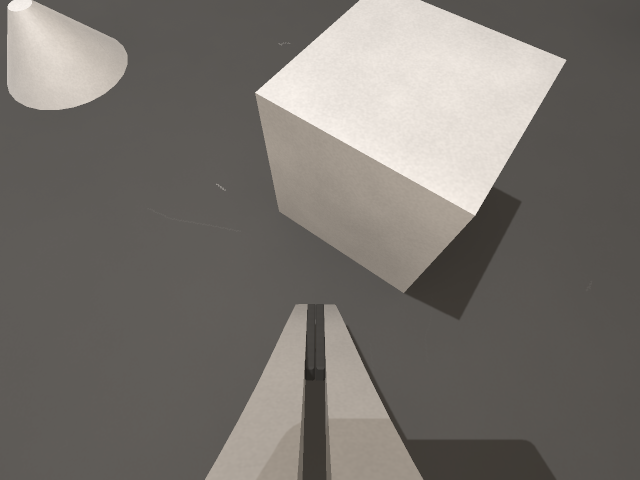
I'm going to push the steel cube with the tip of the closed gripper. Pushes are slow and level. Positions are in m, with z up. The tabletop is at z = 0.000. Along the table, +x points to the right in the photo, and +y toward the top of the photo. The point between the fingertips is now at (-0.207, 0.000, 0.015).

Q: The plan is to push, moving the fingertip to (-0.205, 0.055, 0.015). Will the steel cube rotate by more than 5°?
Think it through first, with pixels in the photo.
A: The push goes from (315, 309) to (321, 162).
In the photo, it goes mostly up.
The center of mass is at (392, 151). Projected to the push's height, it's at (384, 175).
The push's line passes left of the center of mass.
Pushing up, left of the center of mass, turns it clockwise.
Answer: Yes
